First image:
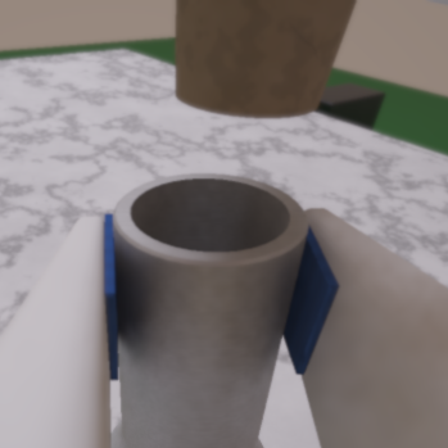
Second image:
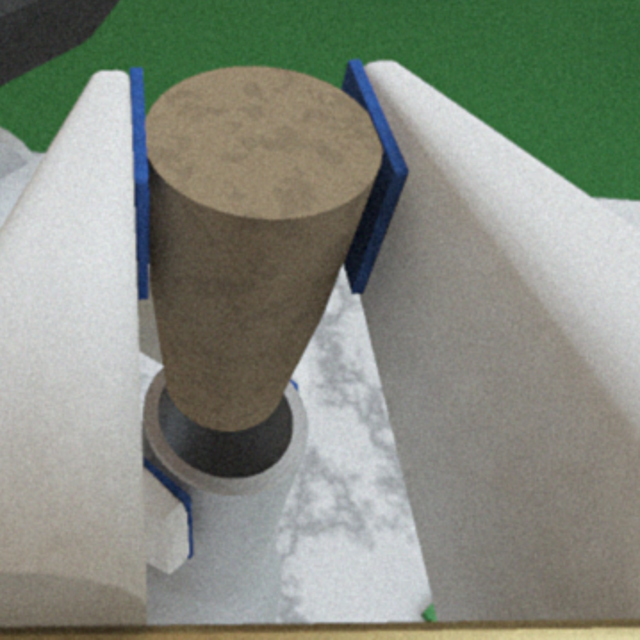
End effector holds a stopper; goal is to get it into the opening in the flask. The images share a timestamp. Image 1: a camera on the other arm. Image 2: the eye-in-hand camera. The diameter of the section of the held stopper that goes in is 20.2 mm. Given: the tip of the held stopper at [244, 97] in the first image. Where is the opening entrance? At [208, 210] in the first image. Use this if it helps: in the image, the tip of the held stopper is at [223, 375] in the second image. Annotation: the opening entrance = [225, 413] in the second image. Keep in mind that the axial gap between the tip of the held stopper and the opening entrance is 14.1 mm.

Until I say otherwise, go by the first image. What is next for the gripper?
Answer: Tilt the stopper's tail end 3.3° to the left, pivoting on its leading end. Shift the stopper 3.0 mm to the left and 1.0 mm toward the viewer. Then push it straight in.
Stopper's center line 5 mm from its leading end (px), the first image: [253, 49]
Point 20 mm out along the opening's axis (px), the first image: [223, 41]
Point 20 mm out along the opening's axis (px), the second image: [240, 335]
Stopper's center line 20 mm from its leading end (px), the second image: [236, 287]
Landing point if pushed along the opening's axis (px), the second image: [213, 428]
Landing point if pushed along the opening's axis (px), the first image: [231, 208]
